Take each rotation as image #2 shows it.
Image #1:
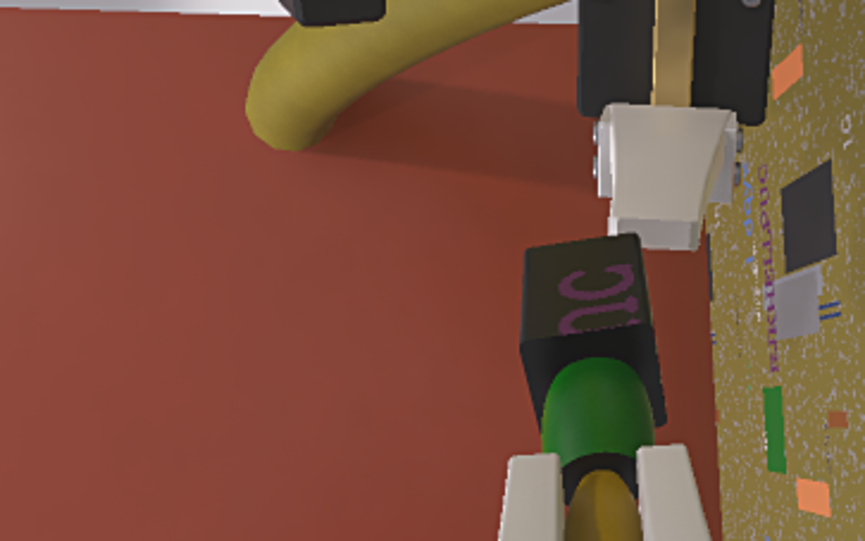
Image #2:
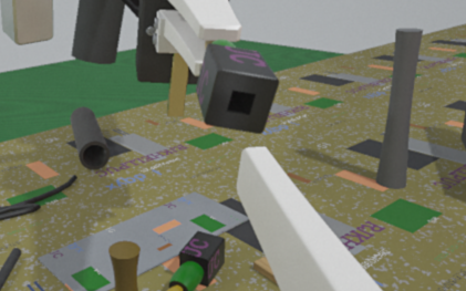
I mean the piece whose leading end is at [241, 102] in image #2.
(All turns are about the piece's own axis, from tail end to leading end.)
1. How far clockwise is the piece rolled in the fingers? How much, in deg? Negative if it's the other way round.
+6.4
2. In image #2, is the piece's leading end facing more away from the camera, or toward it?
Toward
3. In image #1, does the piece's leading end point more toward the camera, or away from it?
Away
